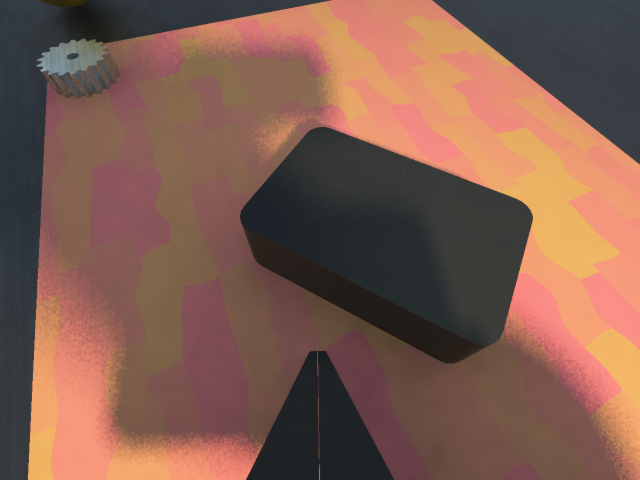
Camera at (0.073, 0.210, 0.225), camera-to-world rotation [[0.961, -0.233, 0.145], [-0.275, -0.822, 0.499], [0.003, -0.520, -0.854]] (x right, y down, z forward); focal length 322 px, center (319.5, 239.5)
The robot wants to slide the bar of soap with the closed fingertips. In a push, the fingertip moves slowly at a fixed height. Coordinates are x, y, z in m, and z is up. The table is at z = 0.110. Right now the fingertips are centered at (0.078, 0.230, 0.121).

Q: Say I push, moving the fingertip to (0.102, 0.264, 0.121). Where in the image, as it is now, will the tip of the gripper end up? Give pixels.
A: (354, 247)

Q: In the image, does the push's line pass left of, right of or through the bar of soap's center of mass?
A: Left of it

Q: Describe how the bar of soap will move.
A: It slides, and turns clockwise by about 10° (seen from above).
